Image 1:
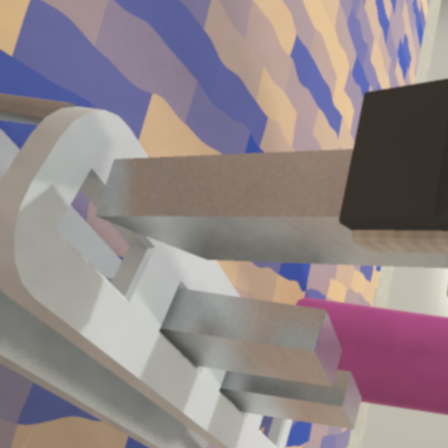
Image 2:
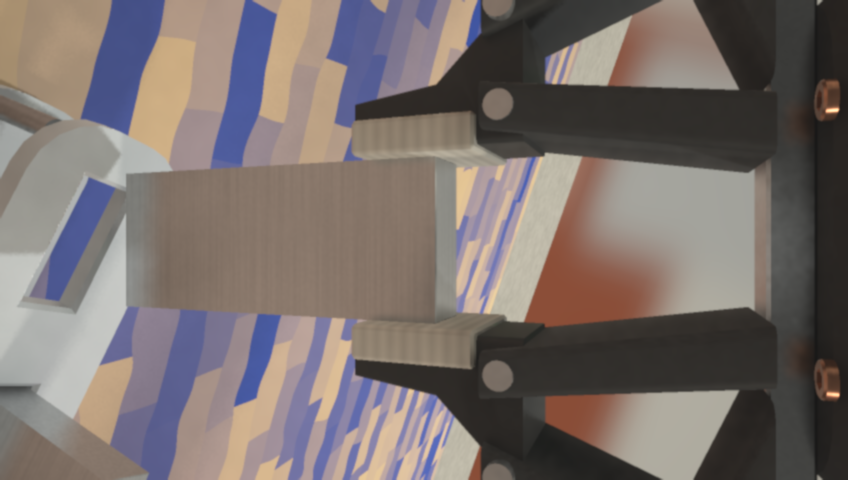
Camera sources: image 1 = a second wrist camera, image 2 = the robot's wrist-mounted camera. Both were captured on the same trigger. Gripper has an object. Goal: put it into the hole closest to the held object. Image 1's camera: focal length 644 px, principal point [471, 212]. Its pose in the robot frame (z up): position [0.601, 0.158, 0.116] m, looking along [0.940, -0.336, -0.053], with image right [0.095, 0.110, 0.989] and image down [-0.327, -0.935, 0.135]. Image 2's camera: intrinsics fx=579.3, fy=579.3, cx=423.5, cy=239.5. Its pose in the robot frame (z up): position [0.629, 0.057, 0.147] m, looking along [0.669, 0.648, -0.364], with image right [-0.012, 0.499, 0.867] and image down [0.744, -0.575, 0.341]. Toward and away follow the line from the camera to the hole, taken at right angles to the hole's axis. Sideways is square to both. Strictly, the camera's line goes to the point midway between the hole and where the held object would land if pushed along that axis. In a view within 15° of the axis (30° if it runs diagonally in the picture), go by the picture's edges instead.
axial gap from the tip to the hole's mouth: 0.012 m
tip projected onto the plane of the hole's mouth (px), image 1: [105, 205]
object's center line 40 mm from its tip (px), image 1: [337, 213]
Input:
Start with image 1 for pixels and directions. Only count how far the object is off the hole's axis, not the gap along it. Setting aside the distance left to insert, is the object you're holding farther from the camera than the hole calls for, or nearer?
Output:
Nearer
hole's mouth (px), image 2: [80, 245]
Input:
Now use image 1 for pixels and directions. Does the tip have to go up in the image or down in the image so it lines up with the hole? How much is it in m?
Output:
down, 0.007 m
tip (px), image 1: [163, 213]
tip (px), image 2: [146, 239]
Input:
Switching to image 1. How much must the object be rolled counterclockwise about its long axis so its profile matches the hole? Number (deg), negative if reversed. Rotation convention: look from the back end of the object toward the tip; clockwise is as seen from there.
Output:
-14
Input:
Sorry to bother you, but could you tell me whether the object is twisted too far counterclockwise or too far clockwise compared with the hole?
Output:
Counterclockwise
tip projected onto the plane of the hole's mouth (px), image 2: [109, 221]
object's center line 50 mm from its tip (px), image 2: [348, 239]
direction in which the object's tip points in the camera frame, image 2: [-0.93, 0.00, 0.37]
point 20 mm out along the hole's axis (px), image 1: [206, 254]
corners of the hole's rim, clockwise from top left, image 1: [91, 175], [151, 249], [128, 297], [60, 229]
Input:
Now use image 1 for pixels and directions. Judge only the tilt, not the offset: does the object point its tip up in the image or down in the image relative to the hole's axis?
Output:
down
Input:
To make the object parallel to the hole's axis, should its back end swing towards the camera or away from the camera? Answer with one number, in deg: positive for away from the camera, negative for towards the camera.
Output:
+19
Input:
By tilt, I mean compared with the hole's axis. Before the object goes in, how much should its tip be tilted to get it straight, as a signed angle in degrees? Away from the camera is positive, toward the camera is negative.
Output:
-19°
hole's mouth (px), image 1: [111, 240]
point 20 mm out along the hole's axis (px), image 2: [143, 279]
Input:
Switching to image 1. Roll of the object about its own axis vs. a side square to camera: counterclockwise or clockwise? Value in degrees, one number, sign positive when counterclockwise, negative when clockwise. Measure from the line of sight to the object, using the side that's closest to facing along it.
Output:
-20
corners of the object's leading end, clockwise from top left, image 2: [125, 173], [166, 178], [166, 301], [125, 306]
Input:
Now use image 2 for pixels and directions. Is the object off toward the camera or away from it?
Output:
away
